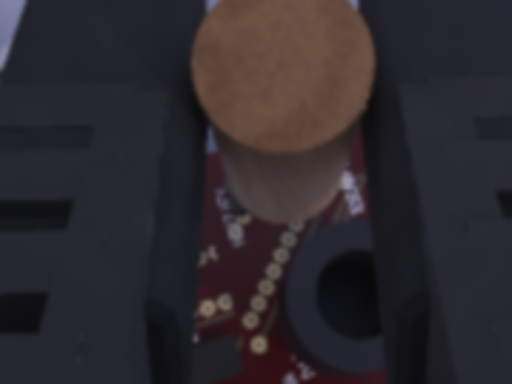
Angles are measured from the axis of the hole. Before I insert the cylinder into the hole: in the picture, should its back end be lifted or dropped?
Lifted

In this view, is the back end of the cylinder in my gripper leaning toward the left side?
Yes

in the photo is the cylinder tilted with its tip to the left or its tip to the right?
right

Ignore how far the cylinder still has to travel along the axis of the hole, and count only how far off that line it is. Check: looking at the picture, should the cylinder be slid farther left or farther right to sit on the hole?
Farther right

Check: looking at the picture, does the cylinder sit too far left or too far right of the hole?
Too far left

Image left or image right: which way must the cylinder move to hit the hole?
Image right

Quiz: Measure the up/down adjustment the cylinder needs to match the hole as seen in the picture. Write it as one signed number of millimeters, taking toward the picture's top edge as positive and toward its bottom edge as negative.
-4.4 mm

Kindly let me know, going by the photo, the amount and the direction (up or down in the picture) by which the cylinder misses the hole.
Up, 4.4 mm
